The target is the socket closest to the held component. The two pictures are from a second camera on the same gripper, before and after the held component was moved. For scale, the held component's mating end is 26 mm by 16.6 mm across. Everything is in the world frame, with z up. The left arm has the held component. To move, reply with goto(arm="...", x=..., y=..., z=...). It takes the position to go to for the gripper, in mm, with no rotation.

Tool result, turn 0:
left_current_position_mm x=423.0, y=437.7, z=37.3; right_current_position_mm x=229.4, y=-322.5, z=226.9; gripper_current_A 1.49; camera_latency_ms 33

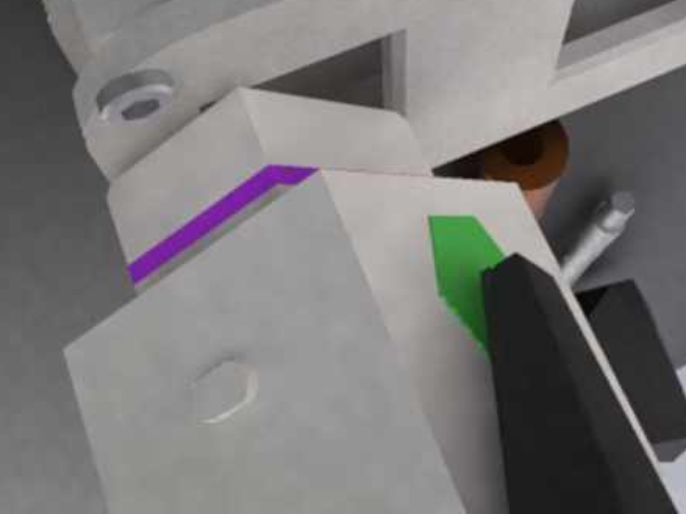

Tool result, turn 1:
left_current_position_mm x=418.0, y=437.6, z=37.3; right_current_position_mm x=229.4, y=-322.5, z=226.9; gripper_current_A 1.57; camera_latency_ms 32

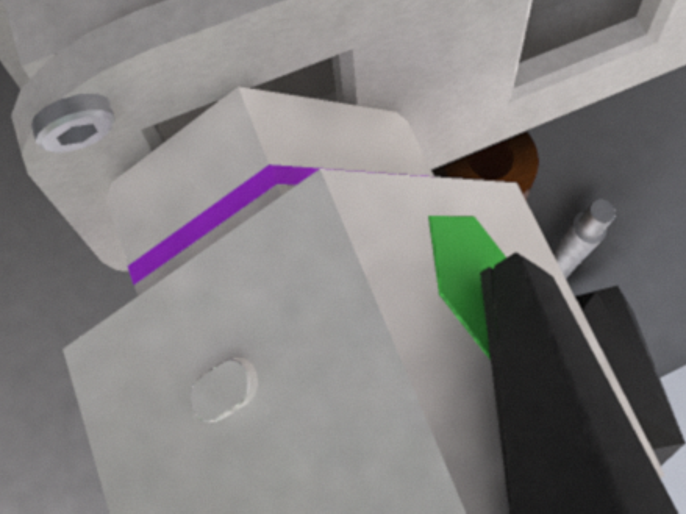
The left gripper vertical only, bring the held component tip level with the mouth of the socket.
goto(arm="left", x=418.0, y=437.6, z=36.9)
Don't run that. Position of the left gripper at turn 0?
x=423.0, y=437.7, z=37.3
